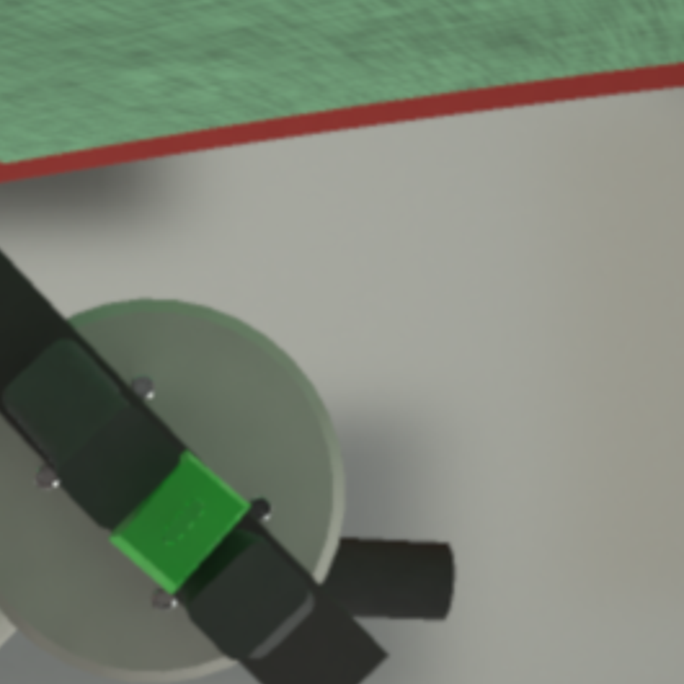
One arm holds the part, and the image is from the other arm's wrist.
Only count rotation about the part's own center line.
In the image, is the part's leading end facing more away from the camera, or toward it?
Toward

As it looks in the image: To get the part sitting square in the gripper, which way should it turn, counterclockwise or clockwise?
Clockwise

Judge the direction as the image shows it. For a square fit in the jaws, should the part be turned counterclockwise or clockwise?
Clockwise
